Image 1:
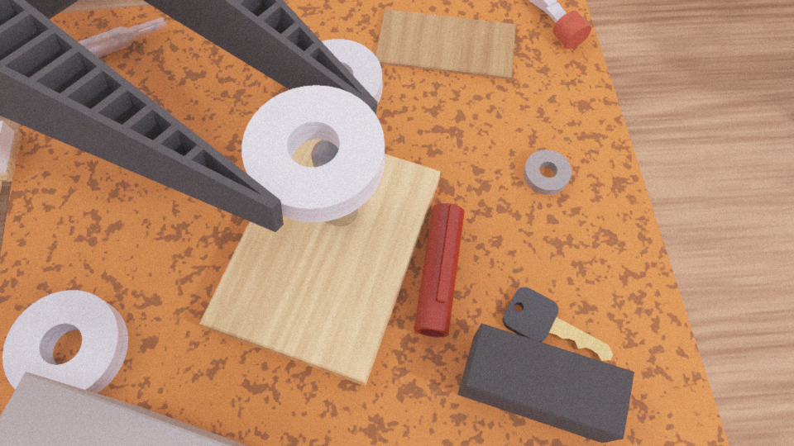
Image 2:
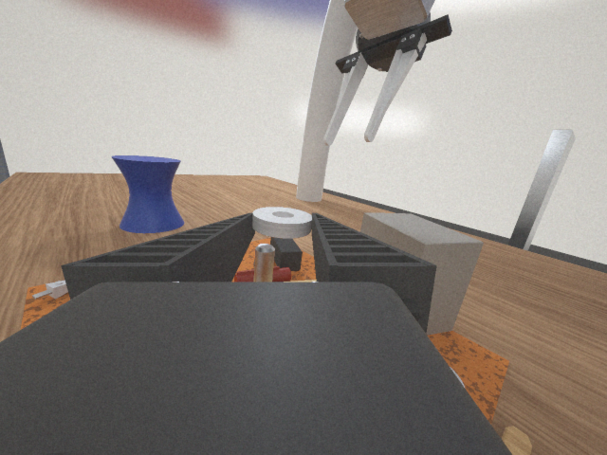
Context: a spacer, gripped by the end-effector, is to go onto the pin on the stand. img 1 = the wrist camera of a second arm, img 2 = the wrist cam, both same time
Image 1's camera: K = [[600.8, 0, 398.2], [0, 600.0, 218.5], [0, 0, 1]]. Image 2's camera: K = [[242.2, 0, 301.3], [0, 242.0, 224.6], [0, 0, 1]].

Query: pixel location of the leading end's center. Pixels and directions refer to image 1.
(317, 160)

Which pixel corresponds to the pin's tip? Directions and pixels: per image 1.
(331, 151)

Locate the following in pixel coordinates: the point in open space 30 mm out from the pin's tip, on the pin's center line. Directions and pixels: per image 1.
(322, 100)

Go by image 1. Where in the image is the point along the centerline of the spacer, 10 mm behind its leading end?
(313, 144)

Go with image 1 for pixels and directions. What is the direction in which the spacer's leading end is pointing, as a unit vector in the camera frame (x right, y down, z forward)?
[-0.02, 0.40, 0.92]

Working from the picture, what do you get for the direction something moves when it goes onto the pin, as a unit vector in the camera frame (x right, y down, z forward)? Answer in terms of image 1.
[-0.02, 0.40, 0.92]

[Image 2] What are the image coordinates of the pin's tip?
(265, 246)

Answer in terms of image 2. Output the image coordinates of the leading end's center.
(282, 227)

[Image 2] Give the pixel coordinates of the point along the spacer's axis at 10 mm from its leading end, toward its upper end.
(283, 214)

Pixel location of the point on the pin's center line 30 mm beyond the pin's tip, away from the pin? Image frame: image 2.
(268, 205)

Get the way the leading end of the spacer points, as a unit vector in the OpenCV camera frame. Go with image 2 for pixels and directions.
[-0.11, 0.95, 0.30]

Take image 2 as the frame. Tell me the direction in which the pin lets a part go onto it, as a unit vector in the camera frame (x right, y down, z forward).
[-0.11, 0.95, 0.30]

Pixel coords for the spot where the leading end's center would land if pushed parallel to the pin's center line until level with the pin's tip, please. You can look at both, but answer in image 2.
(280, 245)

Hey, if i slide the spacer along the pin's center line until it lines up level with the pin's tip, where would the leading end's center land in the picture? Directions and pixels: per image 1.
(321, 180)

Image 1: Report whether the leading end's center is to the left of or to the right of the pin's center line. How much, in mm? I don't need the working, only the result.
5.0 mm left

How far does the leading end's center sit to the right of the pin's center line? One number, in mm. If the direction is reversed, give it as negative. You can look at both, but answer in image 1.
-5.0

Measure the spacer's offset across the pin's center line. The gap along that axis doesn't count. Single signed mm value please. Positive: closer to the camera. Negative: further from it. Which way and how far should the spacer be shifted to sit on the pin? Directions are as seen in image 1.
-10.3

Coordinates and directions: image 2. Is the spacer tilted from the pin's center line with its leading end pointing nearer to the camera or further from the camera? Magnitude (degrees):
0°

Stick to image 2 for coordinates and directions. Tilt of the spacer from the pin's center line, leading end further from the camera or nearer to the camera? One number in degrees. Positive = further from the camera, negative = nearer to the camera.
0
